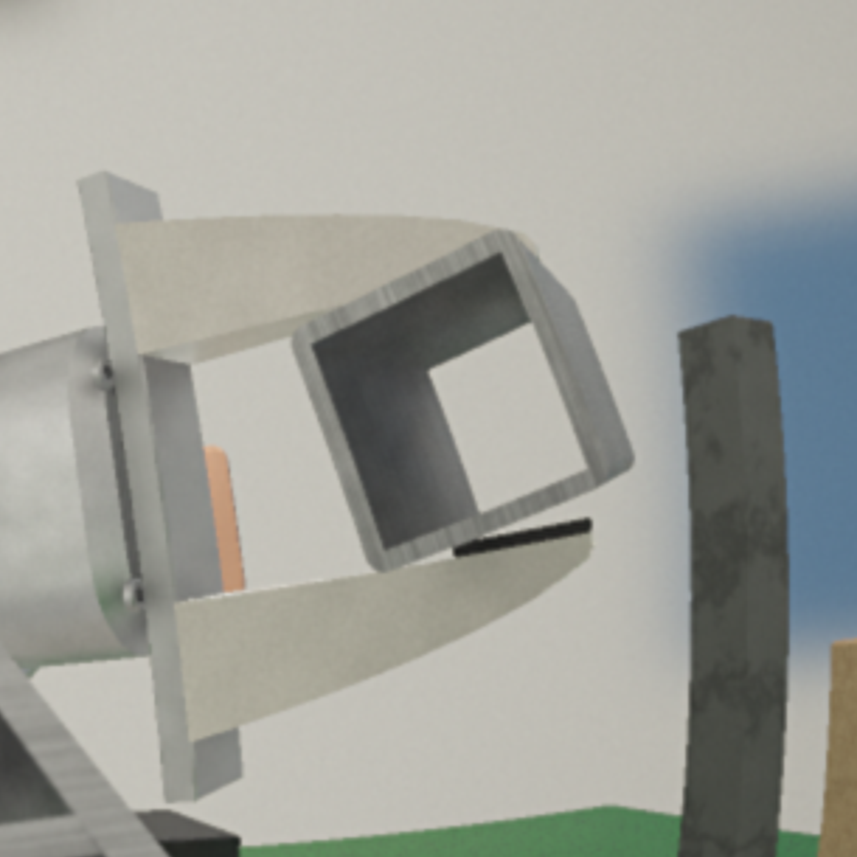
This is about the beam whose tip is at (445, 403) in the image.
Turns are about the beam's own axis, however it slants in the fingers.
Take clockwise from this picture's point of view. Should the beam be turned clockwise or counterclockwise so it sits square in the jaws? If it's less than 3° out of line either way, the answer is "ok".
Clockwise
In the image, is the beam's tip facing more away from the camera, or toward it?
Toward
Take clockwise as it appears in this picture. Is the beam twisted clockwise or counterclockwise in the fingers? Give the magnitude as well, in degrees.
10° counterclockwise
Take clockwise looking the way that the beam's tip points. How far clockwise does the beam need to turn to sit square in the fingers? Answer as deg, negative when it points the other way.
-10
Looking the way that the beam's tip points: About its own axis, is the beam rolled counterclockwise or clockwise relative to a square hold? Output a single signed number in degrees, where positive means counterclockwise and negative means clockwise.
-10
